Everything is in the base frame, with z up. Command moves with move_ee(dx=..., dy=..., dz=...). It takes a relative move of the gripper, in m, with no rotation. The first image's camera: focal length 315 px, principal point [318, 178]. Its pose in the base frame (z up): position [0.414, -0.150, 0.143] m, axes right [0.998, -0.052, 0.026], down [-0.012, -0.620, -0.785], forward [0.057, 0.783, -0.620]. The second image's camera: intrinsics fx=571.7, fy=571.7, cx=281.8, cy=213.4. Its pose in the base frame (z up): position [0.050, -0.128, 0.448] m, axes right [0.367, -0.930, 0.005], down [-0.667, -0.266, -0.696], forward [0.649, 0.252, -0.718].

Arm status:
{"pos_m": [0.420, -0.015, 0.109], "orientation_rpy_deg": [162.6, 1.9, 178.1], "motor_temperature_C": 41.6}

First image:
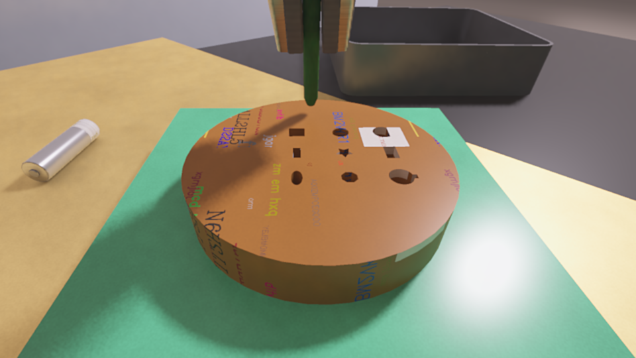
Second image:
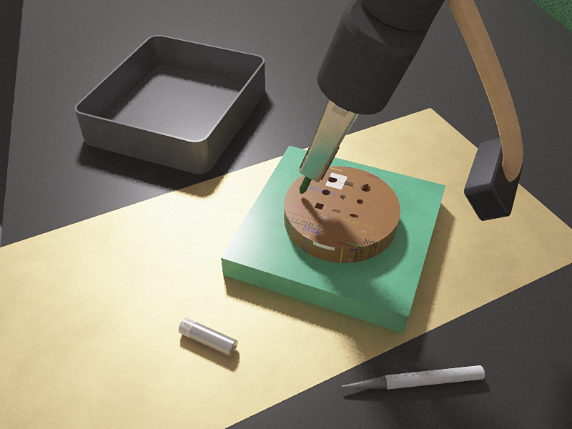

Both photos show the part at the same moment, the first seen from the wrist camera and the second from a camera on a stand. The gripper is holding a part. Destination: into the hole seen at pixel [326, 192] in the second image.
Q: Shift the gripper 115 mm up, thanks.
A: move_ee(dx=0.000, dy=0.000, dz=0.115)
